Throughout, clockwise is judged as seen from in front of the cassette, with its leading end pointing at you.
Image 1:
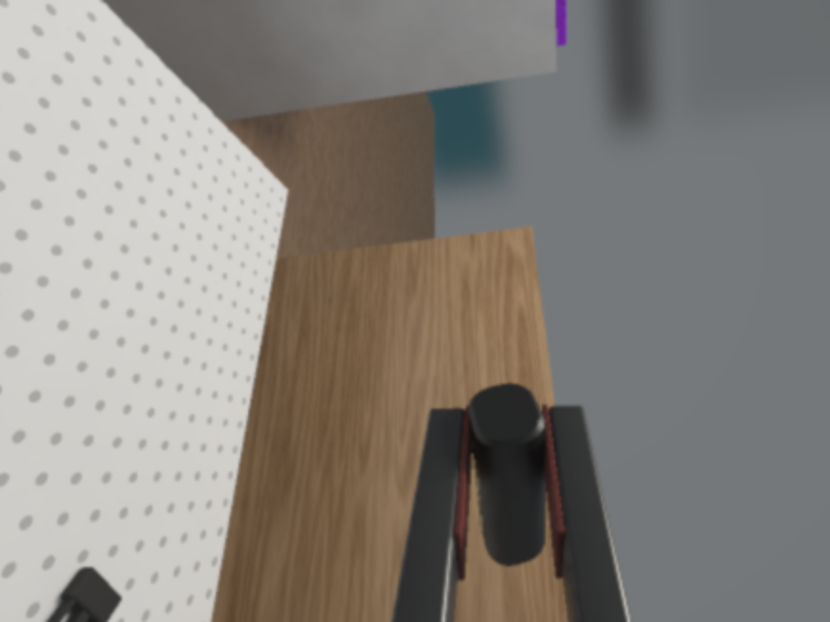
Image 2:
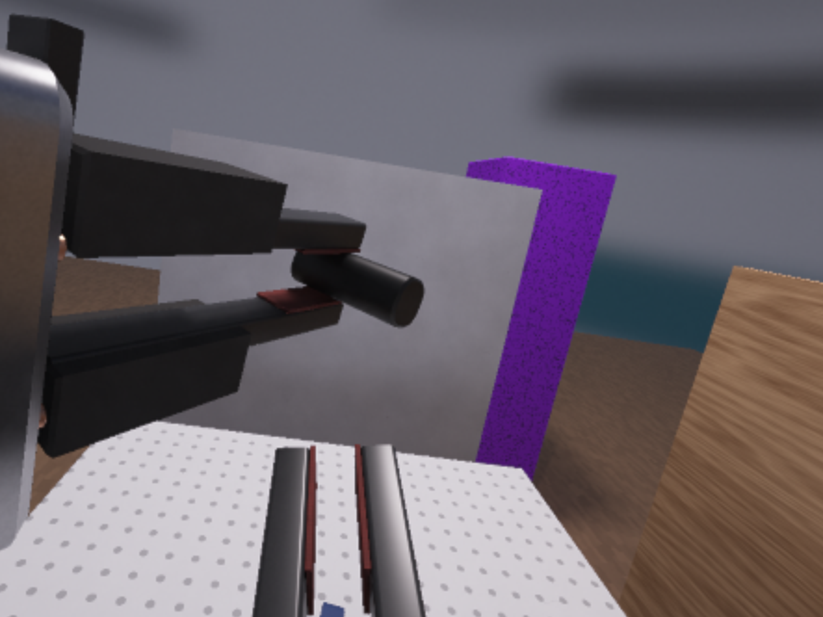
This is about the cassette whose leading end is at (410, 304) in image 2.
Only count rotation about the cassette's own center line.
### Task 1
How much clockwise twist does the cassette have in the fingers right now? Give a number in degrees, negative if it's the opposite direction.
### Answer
15
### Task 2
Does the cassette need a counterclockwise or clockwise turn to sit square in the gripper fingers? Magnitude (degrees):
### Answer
counterclockwise, 15 deg
